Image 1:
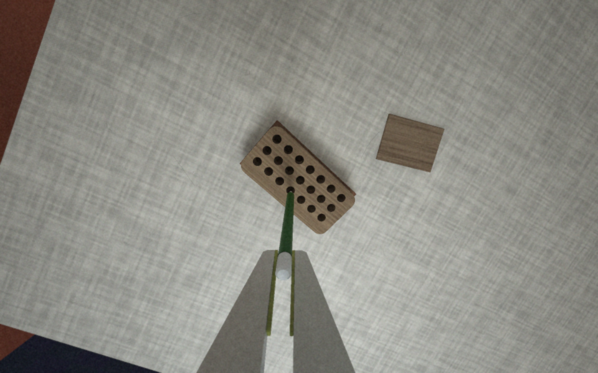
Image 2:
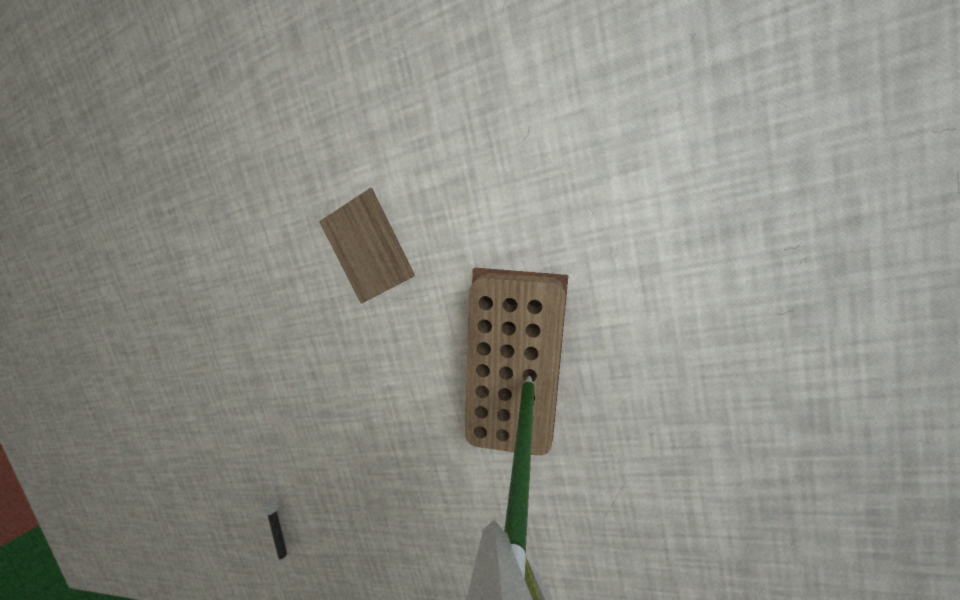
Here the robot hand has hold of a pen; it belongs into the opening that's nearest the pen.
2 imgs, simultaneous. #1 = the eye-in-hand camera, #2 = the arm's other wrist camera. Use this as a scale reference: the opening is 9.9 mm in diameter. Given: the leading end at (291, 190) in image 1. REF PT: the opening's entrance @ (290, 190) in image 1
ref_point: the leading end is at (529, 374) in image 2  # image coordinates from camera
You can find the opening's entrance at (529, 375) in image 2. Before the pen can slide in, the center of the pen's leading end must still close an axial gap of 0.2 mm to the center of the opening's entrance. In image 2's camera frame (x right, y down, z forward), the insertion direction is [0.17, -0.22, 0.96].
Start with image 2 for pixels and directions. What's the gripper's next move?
It's lined up and straight, so push it straight in.
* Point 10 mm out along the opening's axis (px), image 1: (290, 193)
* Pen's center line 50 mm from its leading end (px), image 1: (289, 205)
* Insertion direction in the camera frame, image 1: [-0.01, -0.25, 0.97]
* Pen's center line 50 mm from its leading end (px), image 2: (526, 413)
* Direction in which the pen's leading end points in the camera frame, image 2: [0.17, -0.22, 0.96]
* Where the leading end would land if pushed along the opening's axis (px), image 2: (529, 374)
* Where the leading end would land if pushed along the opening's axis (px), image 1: (291, 190)
